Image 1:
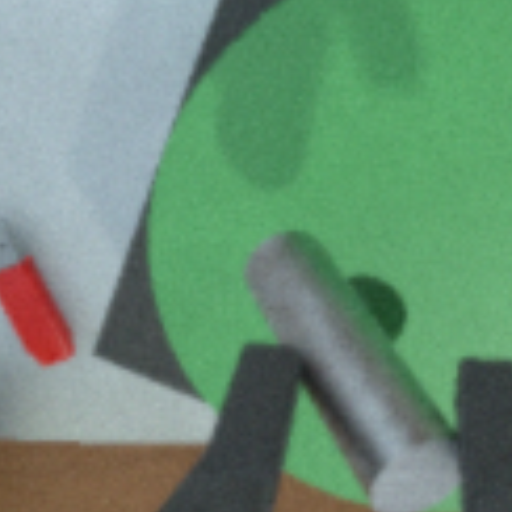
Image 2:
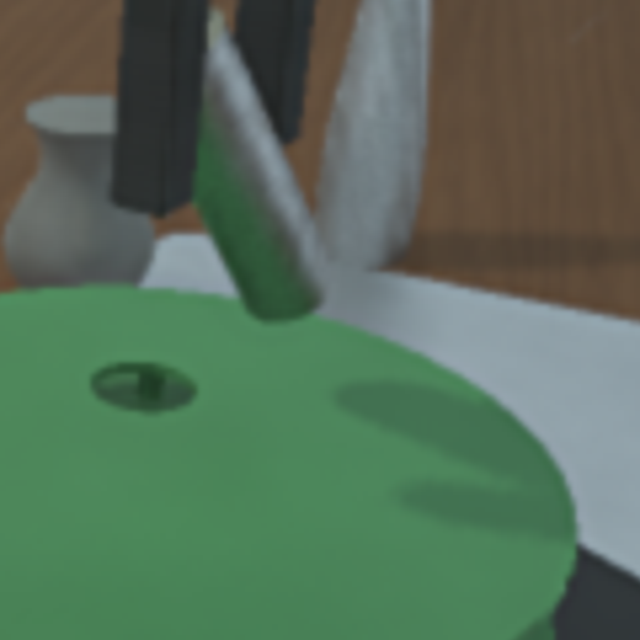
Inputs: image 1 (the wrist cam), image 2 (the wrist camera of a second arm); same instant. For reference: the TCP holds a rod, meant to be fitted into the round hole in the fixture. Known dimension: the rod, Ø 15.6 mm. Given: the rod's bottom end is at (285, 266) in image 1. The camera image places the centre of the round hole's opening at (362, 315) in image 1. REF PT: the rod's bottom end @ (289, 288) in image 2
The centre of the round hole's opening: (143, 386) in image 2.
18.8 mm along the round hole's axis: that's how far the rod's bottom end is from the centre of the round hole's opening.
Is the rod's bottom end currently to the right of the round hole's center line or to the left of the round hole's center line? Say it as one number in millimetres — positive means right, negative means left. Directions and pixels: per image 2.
22
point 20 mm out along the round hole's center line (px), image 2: (151, 280)

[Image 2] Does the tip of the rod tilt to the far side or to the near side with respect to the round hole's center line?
far side
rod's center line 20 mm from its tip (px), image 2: (248, 202)
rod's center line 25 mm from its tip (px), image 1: (340, 355)

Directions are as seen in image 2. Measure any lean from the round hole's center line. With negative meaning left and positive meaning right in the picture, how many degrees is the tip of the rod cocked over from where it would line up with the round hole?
23°

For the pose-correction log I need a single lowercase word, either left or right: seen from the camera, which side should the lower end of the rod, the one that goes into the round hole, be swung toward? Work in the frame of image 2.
left
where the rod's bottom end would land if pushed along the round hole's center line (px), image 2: (277, 388)
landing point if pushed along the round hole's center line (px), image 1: (297, 229)
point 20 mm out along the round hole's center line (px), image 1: (356, 362)
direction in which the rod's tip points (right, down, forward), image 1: [-0.41, -0.38, 0.83]

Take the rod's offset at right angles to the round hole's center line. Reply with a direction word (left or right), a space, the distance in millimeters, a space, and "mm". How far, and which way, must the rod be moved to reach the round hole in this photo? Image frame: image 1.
right 16 mm

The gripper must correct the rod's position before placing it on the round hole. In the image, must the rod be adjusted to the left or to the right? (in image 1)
To the right

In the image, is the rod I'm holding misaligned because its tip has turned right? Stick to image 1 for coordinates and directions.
No

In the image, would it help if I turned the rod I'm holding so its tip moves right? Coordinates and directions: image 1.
Yes
